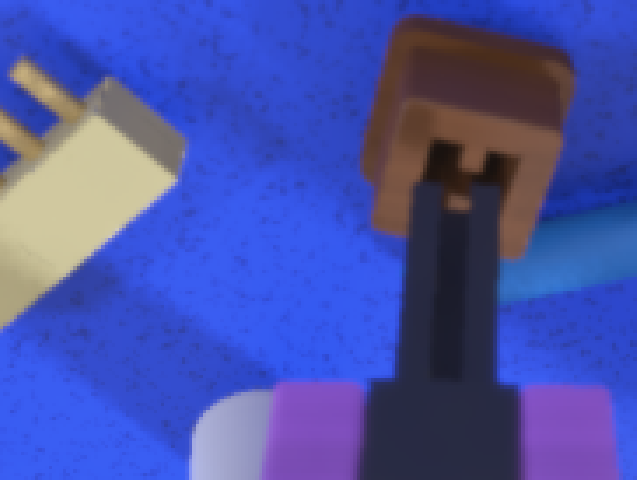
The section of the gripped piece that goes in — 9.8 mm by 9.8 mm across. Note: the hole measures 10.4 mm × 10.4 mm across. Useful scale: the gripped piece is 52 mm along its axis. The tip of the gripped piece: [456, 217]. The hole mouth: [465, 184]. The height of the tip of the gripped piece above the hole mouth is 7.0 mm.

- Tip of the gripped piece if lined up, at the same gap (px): [465, 219]
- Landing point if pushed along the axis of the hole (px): [456, 182]
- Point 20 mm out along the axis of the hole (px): [464, 290]
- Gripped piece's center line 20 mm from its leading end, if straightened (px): [454, 331]

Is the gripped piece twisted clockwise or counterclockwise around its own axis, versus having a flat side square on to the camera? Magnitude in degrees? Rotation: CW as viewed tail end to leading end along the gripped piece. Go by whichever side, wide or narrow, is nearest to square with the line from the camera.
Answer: Counterclockwise, 2°

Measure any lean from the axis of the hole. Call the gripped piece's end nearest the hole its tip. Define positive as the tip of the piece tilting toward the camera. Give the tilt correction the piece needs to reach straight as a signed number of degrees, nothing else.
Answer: 2

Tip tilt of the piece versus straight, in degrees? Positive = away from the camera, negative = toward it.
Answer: +2°
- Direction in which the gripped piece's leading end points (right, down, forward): [0.02, -0.62, 0.78]

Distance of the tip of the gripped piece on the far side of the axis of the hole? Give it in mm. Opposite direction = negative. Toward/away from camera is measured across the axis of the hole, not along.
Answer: -0.2
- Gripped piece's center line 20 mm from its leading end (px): [450, 326]

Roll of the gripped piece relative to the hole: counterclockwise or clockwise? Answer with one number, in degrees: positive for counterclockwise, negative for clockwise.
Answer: 13

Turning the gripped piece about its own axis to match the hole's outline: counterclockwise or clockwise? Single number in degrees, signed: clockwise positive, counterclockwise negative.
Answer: 13
